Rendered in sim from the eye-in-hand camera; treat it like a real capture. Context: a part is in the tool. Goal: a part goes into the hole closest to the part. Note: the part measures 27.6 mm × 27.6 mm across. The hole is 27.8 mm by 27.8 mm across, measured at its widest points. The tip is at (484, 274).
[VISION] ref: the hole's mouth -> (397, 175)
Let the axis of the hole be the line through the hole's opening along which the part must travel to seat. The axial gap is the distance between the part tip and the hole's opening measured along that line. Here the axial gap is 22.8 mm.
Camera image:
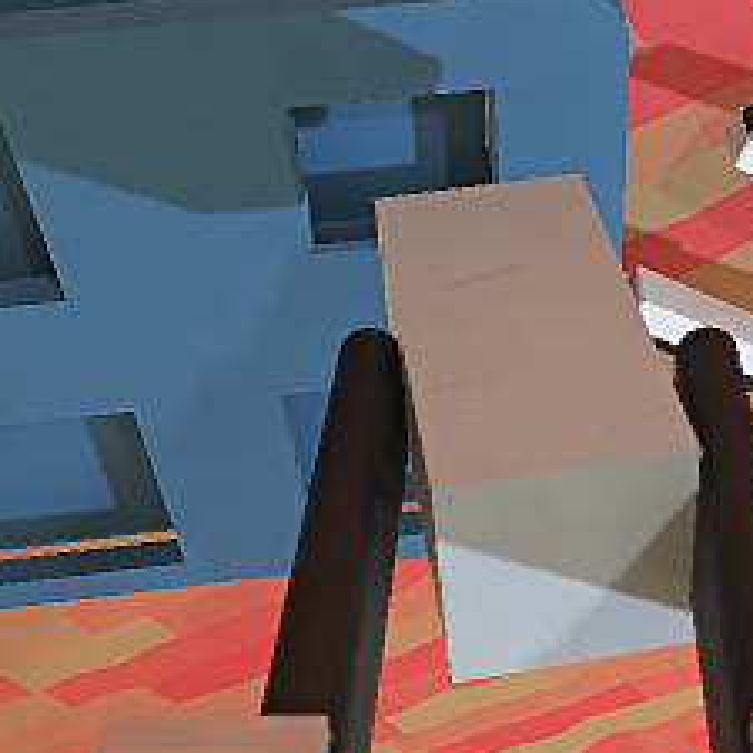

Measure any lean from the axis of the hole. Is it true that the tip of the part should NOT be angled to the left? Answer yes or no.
yes

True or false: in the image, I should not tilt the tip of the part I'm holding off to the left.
True

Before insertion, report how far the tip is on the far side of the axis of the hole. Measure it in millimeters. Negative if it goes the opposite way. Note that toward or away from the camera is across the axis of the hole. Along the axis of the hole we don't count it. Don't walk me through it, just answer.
-1.3

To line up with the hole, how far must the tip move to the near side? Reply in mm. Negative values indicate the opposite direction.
-1.3

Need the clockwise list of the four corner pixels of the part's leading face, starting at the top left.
(373, 199), (580, 173), (586, 342), (393, 370)

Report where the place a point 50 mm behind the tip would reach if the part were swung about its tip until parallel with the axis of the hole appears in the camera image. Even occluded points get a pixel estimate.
(531, 591)

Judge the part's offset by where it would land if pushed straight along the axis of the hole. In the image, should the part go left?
Yes

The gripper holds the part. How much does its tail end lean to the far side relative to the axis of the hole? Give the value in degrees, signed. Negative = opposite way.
-14.9

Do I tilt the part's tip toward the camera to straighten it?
Yes.

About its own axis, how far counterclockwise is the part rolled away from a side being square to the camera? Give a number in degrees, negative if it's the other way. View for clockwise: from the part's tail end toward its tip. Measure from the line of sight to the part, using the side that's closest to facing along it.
-10.2

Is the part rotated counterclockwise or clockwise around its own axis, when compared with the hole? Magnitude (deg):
Clockwise, 0.7°

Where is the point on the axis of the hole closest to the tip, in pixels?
(409, 290)

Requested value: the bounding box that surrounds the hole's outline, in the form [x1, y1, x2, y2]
[288, 93, 494, 250]

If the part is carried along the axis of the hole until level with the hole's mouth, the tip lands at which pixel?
(468, 160)

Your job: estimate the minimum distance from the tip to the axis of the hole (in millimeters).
10.6 mm
